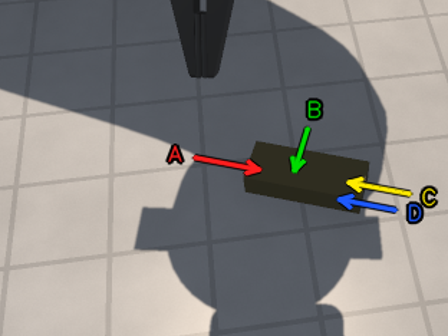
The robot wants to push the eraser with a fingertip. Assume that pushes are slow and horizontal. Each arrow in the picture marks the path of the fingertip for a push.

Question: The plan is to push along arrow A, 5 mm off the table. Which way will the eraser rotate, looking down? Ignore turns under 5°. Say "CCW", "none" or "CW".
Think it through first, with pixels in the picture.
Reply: The push goes from [195, 157] to [258, 169].
In the picture, it goes mostly right.
The center of mass is at [307, 176].
The push's line passes through the center of mass.
Pushing right, through the center of mass, slides it with almost no turn.
Answer: none
